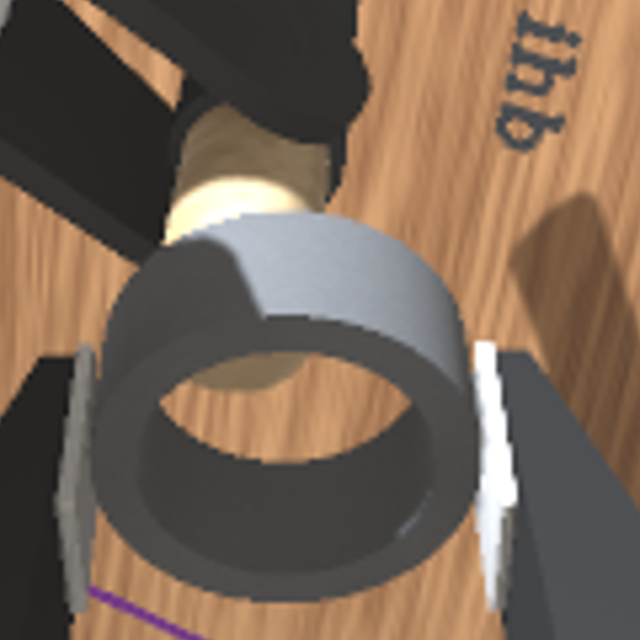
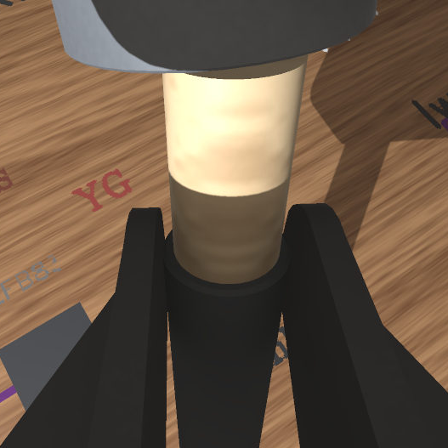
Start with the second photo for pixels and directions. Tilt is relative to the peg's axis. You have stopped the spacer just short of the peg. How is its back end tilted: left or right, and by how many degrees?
Left, 5°
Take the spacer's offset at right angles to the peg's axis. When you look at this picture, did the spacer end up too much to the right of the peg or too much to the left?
left
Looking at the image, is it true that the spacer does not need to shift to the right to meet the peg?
No
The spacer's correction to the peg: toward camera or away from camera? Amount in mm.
Toward camera, 5 mm.
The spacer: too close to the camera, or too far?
Too far
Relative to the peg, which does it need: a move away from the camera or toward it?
toward
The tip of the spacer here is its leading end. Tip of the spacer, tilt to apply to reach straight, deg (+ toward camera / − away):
-2°
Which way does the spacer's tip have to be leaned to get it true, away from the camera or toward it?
Away
